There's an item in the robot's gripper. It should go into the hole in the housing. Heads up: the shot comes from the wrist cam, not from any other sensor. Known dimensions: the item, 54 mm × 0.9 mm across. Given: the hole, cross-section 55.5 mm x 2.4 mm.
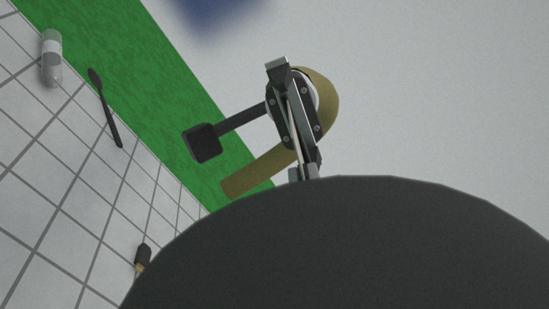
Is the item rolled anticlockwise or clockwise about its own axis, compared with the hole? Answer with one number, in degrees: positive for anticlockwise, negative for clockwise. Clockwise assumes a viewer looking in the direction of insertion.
-5
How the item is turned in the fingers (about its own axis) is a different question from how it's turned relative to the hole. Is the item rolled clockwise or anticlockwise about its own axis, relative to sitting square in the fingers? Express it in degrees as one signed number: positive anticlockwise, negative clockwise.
0
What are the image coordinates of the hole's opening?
(297,136)
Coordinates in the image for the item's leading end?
(297,141)
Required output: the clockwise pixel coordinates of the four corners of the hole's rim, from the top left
(281,97), (284,96), (312,172), (308,173)
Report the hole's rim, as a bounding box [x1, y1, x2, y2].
[281, 96, 312, 173]
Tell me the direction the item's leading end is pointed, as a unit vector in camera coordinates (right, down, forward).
[0.02, -0.32, 0.95]
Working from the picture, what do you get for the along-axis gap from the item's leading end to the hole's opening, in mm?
11.3 mm
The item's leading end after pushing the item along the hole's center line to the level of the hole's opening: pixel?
(296,136)
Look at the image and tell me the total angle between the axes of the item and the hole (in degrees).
0 degrees
